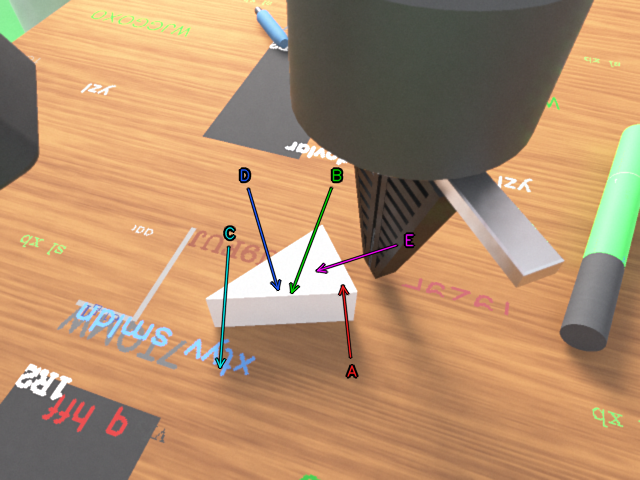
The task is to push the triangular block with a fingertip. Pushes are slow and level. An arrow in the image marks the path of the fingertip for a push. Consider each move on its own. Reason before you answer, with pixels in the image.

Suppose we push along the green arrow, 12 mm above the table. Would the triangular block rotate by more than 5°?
Center of mass: (297, 285)
Path: (331, 188) to (291, 292)
Looking along the push, its line passes 1 mm right of the center of mass.
The fingertip meets that side 56° from head-on, so it slides along it, and the force ends up left of the center of mass.
That turns it clockwise.
Answer: Yes

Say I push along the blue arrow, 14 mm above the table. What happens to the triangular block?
Center of mass: (297, 285)
Path: (248, 189) to (278, 289)
Looking along the push, its line passes 8 mm right of the center of mass.
Pushing on the right turns it counterclockwise.
Answer: It slides, and turns counterclockwise by about 25° (seen from above).

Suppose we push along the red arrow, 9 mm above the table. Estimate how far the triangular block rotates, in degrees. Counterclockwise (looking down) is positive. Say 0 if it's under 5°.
Center of mass: (297, 285)
Path: (350, 357) to (342, 286)
Looking along the push, its line passes 19 mm right of the center of mass.
Pushing on the right turns it counterclockwise.
Answer: 43

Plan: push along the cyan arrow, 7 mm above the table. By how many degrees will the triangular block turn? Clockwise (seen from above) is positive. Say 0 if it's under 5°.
Center of mass: (297, 285)
Path: (228, 247) to (220, 367)
Looking along the push, its line passes 30 mm right of the center of mass.
Pushing on the right turns it counterclockwise.
Answer: -32
